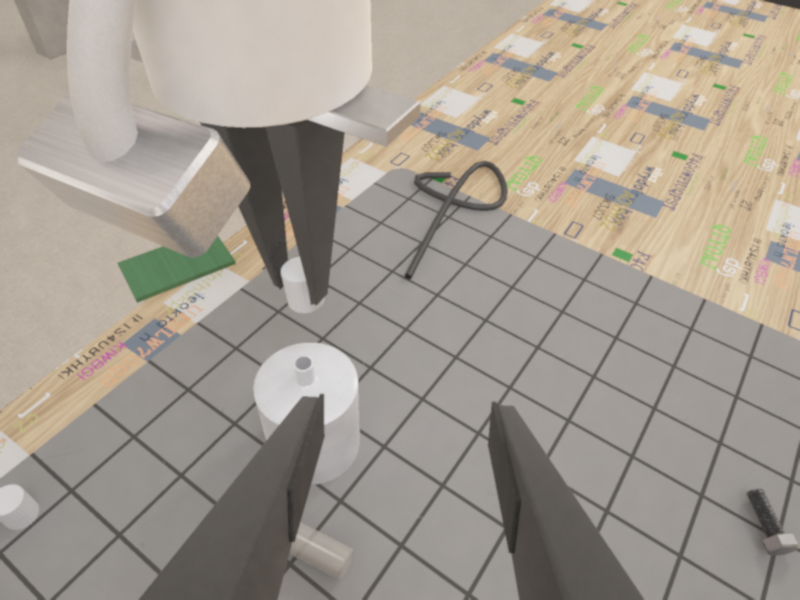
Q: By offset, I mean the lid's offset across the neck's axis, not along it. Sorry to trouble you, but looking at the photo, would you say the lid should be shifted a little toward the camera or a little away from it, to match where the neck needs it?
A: toward
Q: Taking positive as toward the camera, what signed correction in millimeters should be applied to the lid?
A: +6.0 mm
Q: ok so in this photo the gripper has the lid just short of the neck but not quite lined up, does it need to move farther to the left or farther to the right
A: farther to the left
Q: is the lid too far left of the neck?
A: no
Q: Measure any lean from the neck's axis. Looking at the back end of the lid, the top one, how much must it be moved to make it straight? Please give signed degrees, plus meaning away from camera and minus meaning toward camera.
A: -3°
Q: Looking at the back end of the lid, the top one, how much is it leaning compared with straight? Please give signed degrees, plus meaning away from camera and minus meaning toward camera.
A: +3°
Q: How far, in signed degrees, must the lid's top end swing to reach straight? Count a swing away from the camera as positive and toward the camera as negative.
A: -3°
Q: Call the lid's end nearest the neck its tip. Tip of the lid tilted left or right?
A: Right
